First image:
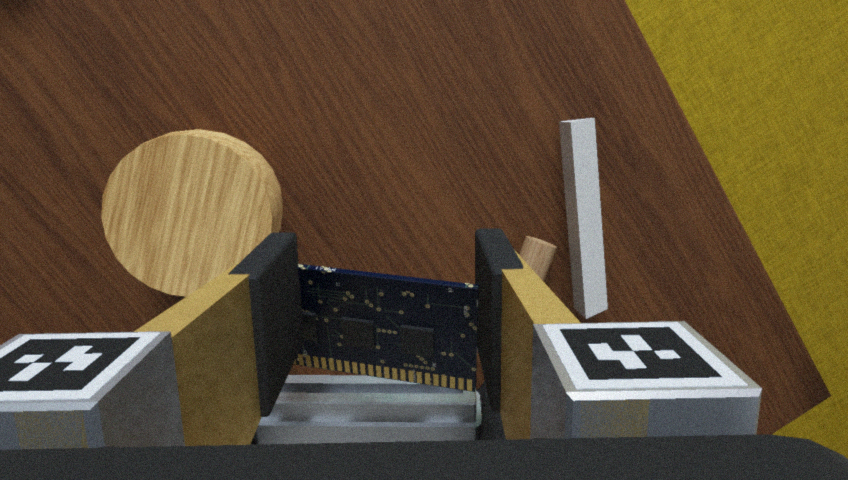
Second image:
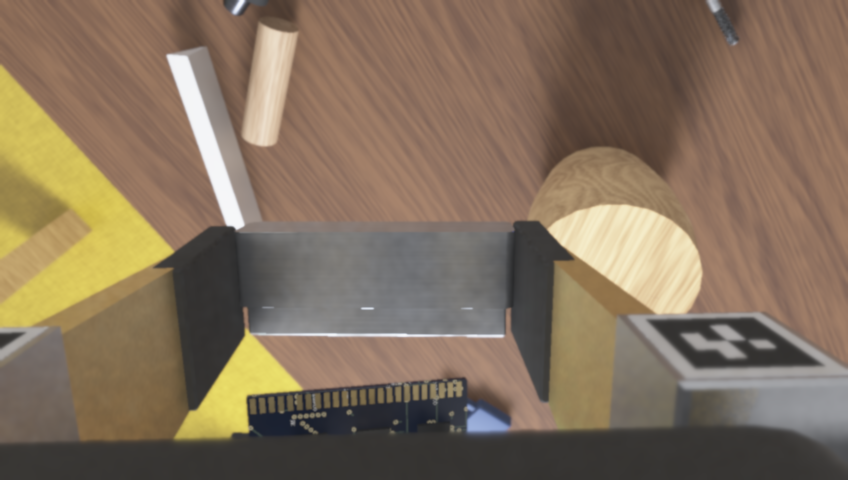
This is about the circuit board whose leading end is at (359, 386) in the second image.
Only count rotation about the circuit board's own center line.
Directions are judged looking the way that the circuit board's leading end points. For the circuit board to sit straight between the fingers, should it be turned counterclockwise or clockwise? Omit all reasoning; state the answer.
Counterclockwise
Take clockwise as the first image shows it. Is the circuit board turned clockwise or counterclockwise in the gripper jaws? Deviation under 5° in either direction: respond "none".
Clockwise
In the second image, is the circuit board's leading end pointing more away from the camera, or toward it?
Toward
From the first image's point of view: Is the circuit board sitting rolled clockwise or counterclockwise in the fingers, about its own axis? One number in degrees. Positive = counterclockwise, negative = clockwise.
-14
